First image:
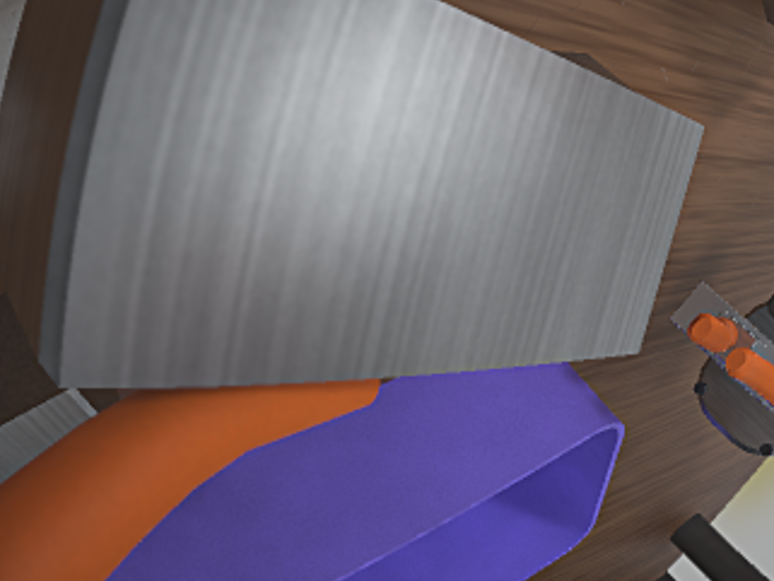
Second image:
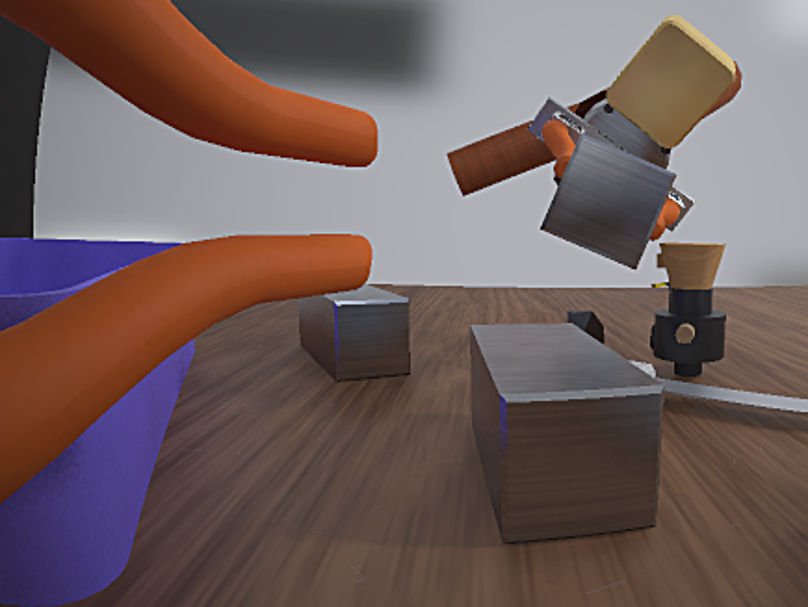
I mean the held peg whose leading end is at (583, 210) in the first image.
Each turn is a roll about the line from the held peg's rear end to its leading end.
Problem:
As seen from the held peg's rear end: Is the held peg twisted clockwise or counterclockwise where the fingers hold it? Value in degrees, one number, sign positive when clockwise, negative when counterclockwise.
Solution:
12
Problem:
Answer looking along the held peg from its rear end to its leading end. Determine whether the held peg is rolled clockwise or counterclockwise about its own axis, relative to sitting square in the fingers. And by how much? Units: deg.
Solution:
12° clockwise
